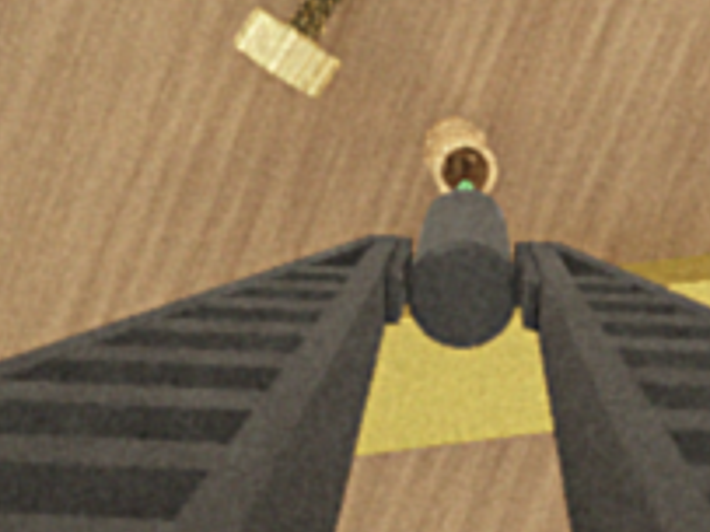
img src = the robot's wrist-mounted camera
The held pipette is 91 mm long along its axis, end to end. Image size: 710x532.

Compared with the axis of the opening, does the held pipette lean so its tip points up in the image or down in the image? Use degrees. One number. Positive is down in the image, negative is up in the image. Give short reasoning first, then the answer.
Tip at [466, 186]
50 mm back along its center line: [464, 231]
If it were straight, that would be at [481, 220]
The difference has a component of 10.4 px down in the image
At about 5.7 px/mm, that's 10.4 / 5.7 = 1.8 mm
Its rear end leans asin(1.8 / 50) = 2° that way, so its tip points up in the image
Answer: -2
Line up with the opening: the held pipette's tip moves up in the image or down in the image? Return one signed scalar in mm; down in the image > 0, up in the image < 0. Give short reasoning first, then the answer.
Tip at [466, 186], opening at [465, 170]
Gap along the axis ≈ 4.9 mm
Pushed straight in, it lands at [464, 183]
Its miss has a component of 12.5 px down in the image
Scale that way ≈ 4.26 px/mm
Offset = 12.5 / 4.26 = 2.9 mm
Answer: -2.9
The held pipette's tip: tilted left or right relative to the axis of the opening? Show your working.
Tip at [466, 186]
50 mm back along its center line: [464, 231]
If it were straight, that would be at [481, 220]
The difference has a component of 16.7 px left
At about 5.74 px/mm, that's 16.7 / 5.74 = 2.9 mm
Its rear end leans asin(2.9 / 50) = 3° that way, so its tip points right
Answer: right
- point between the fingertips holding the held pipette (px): [463, 258]
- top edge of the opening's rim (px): [465, 145]
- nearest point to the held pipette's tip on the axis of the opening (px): [466, 173]
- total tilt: 4 degrees
